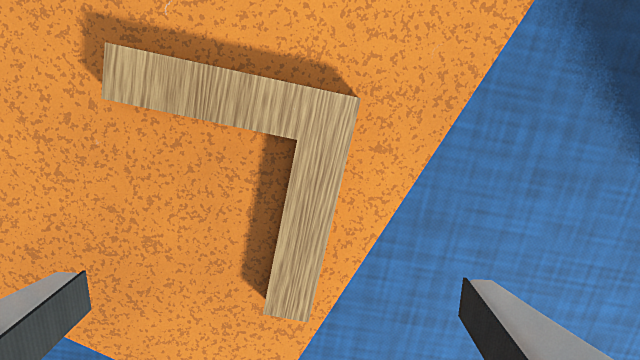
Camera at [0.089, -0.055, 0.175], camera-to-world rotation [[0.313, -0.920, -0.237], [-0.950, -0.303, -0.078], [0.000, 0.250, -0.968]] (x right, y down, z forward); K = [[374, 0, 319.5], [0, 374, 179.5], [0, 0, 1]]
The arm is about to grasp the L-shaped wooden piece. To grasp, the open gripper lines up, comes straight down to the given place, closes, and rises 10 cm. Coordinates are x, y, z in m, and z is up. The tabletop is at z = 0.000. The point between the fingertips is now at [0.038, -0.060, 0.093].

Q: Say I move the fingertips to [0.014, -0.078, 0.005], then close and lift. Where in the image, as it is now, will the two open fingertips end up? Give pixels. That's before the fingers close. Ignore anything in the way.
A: [223, 245] and [408, 248]

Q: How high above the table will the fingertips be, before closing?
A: 0.005 m

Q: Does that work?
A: Yes
